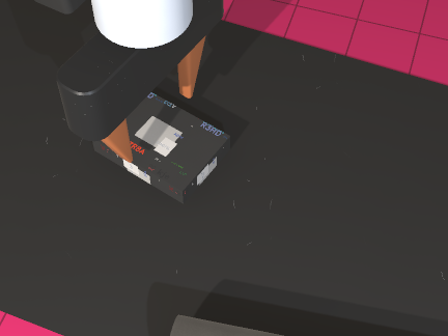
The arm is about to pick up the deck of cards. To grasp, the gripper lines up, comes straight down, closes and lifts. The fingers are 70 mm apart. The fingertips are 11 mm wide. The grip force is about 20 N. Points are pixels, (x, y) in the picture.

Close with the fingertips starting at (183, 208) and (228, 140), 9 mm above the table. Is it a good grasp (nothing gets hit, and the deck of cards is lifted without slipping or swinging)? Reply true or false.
false
